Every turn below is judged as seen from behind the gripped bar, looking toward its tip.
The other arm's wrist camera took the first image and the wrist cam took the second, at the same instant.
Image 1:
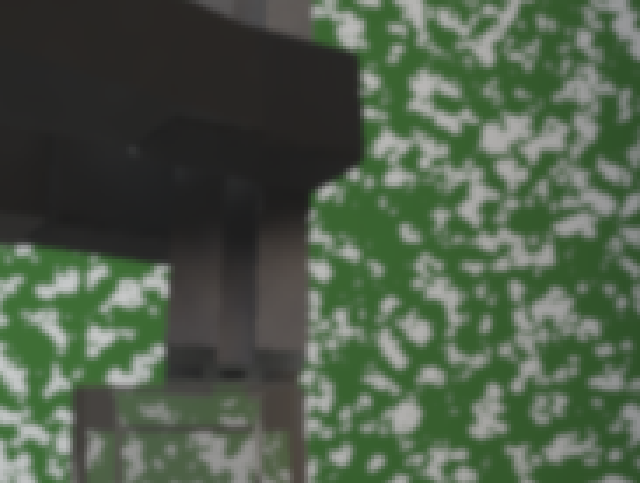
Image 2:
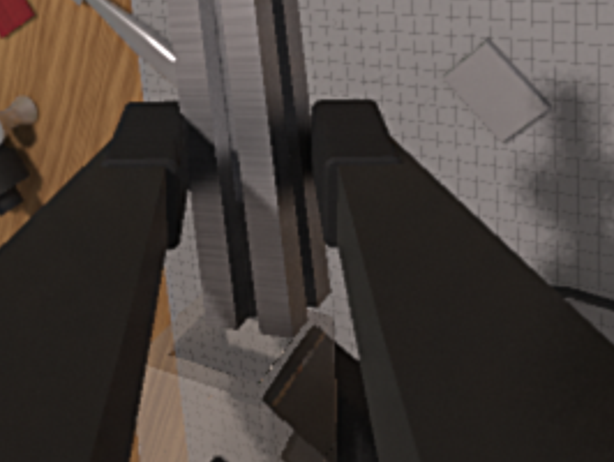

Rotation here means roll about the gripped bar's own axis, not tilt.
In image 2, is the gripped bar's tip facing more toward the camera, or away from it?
Away

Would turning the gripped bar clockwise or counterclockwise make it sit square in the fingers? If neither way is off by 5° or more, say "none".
Counterclockwise

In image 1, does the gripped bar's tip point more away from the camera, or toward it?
Toward

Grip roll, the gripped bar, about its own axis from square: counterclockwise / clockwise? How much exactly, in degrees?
Clockwise, 28°
